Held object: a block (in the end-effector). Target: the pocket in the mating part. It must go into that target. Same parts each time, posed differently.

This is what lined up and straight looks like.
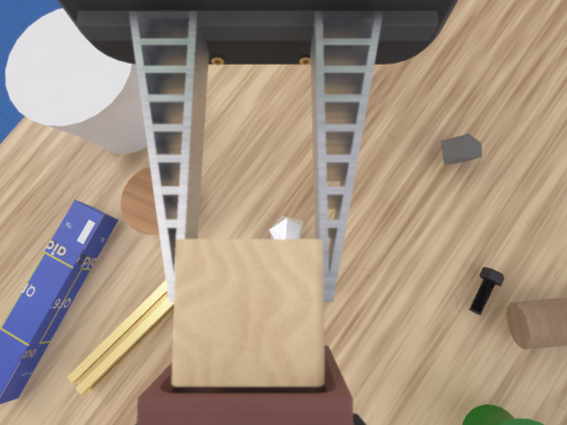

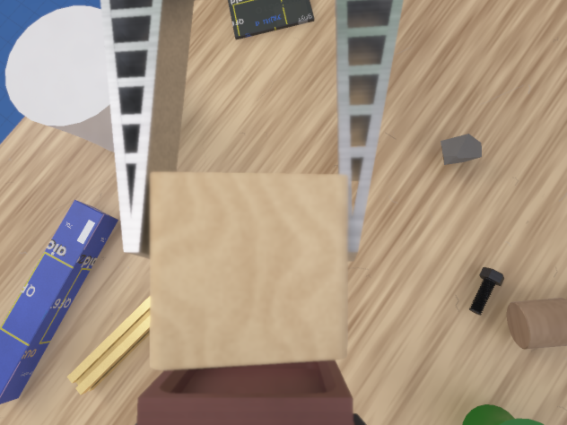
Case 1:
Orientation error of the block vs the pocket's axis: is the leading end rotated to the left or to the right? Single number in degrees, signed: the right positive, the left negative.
0

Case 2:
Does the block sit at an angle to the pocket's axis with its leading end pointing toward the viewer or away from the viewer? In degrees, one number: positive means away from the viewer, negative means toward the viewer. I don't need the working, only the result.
6

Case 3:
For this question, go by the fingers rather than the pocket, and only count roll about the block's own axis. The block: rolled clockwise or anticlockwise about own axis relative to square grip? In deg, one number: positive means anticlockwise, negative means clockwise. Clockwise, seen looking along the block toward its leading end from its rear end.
16

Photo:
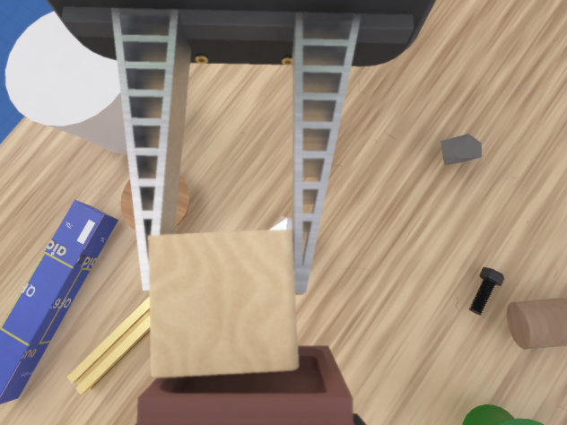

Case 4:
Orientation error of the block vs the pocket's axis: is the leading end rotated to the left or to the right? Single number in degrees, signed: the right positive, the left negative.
3

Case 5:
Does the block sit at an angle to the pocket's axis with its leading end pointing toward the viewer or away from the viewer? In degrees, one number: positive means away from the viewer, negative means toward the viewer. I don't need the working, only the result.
2

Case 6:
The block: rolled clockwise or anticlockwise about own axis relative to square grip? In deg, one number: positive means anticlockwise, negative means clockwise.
0

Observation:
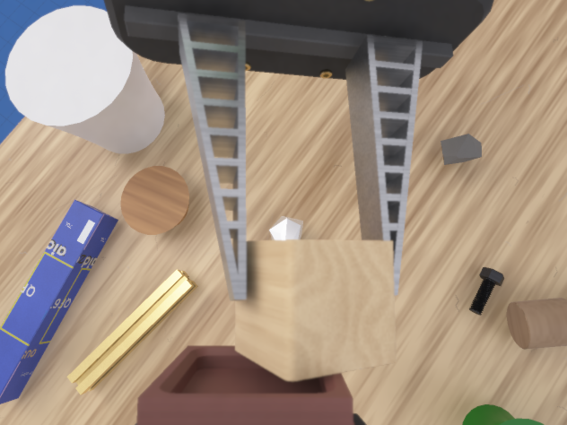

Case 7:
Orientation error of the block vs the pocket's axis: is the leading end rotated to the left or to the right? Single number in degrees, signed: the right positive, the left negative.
0

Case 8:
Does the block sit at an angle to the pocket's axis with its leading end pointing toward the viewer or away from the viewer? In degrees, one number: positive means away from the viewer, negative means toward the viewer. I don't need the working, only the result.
0

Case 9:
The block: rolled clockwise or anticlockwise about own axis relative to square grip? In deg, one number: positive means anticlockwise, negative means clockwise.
16

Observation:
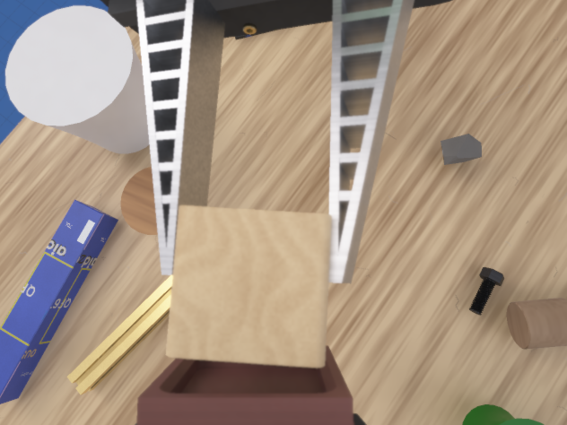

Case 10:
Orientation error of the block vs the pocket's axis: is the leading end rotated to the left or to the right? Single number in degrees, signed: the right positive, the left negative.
-4

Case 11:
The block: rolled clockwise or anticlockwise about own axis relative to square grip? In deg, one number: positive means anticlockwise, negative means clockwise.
17

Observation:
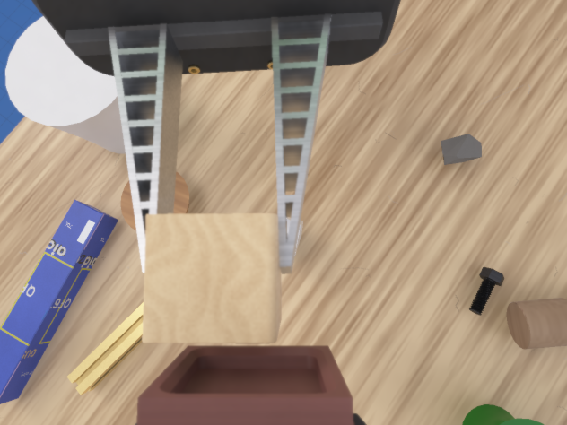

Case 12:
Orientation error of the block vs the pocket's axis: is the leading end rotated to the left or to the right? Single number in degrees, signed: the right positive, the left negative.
0

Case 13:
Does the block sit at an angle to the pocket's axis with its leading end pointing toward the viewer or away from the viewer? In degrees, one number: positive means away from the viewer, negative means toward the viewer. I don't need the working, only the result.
0

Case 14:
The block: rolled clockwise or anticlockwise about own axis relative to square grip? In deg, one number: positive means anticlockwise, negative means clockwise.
0

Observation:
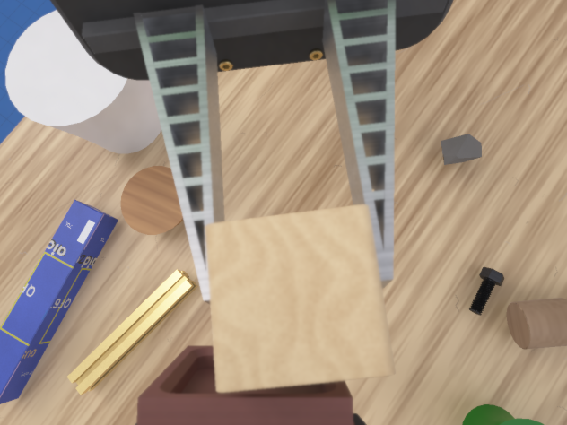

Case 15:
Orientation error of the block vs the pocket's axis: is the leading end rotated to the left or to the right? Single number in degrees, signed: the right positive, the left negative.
6

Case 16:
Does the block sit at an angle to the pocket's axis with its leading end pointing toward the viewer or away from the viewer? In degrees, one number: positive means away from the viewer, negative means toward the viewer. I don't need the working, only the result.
-7

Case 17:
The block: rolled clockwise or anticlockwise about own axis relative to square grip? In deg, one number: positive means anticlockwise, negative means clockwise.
-3

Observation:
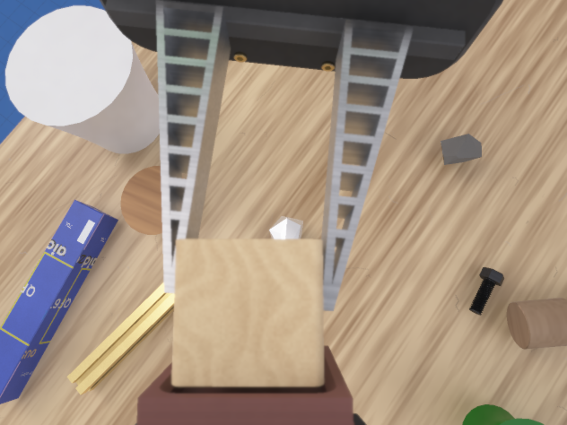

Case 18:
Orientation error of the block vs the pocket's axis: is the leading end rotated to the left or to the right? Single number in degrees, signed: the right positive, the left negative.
0

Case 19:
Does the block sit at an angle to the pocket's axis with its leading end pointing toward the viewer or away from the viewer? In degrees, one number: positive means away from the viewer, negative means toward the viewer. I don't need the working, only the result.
0

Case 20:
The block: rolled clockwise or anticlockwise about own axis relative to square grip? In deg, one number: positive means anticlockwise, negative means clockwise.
0
